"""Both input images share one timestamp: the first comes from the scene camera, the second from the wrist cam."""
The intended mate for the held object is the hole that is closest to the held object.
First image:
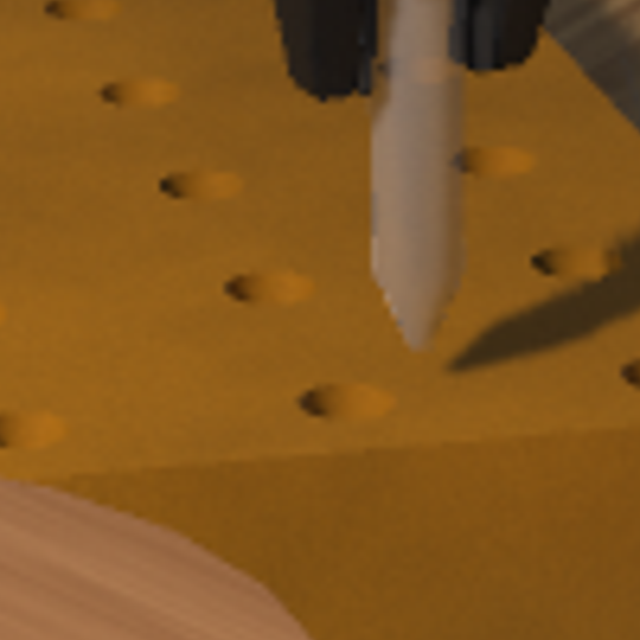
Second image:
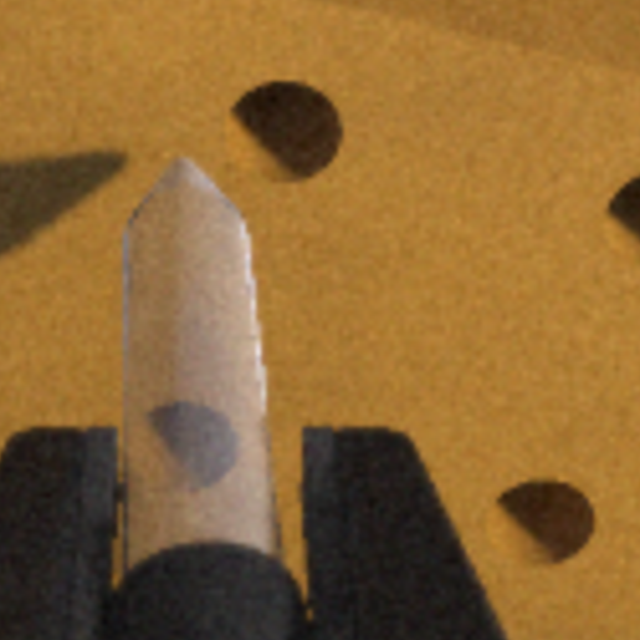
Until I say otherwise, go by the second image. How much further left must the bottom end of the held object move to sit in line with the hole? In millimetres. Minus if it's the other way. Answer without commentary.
-8

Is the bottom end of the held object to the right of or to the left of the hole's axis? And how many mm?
left, 8 mm

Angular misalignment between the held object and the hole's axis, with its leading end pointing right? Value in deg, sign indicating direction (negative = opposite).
-3

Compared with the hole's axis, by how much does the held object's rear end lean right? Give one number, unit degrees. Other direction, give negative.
+3

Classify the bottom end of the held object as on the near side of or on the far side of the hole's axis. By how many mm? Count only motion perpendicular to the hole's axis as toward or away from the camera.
0 mm

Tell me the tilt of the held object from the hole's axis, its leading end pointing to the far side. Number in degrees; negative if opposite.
-1

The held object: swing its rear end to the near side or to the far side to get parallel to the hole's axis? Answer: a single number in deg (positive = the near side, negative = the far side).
+1
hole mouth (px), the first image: (347, 401)
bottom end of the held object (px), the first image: (419, 346)
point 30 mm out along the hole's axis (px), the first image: (358, 85)
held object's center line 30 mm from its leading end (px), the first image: (416, 29)
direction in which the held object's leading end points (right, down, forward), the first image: [0.10, 0.85, 0.51]
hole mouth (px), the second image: (283, 132)
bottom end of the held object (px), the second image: (181, 169)
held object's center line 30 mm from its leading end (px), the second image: (200, 527)
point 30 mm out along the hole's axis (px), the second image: (309, 456)
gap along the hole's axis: 4 mm
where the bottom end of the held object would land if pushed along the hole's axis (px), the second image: (182, 137)
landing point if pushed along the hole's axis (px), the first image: (418, 386)
